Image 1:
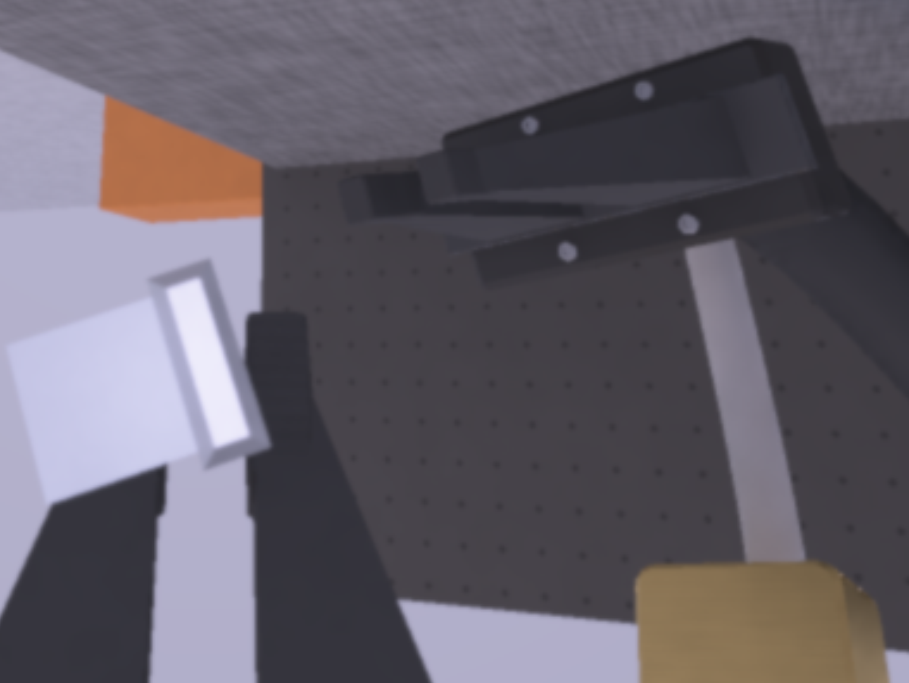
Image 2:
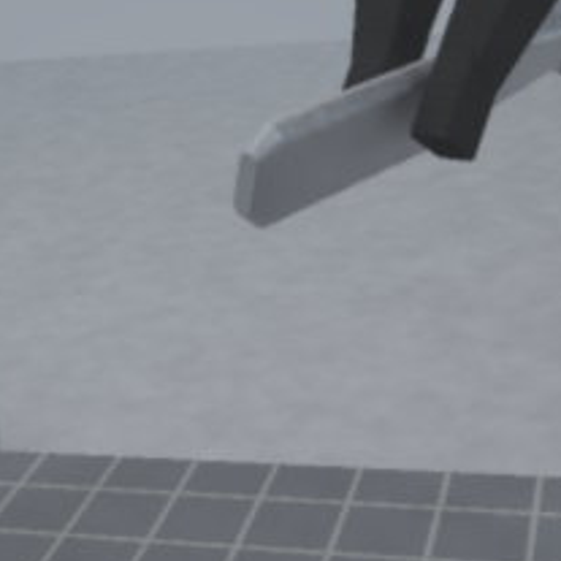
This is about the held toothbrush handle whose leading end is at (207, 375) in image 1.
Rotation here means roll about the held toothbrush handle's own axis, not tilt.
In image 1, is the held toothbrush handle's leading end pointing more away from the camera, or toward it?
Away

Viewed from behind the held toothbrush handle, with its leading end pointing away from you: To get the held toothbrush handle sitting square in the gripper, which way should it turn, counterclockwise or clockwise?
Clockwise

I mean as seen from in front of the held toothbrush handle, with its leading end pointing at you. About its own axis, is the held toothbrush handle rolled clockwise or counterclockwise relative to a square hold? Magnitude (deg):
19 degrees clockwise
